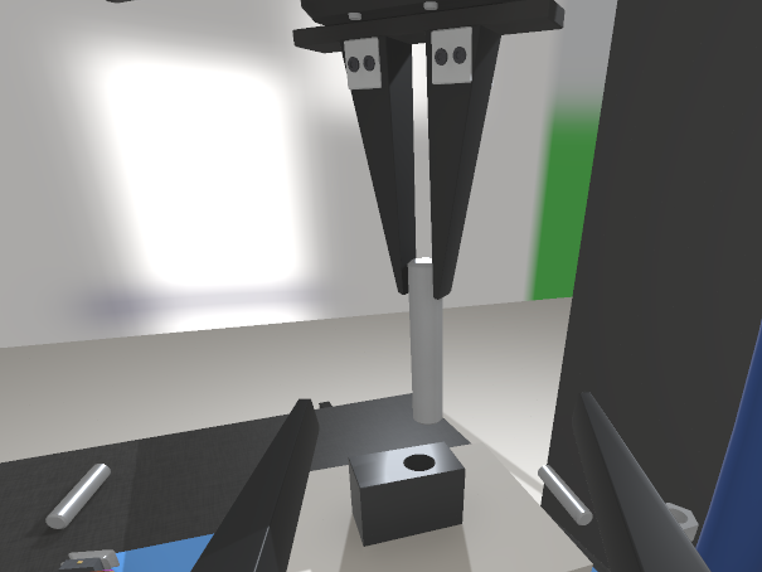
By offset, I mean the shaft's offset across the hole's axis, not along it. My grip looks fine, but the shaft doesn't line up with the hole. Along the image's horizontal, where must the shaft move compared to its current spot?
To the left of it.

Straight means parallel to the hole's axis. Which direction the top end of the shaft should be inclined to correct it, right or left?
It should be inclined to the right.

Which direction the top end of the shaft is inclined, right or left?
It is inclined to the left.

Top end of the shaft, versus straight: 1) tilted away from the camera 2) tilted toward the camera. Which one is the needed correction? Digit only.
1

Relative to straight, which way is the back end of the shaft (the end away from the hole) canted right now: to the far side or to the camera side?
Camera side

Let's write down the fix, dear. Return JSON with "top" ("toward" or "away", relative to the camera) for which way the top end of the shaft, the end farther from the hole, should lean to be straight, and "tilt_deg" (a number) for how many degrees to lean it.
{"top": "away", "tilt_deg": 3}

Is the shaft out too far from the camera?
Yes

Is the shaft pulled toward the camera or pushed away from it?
pushed
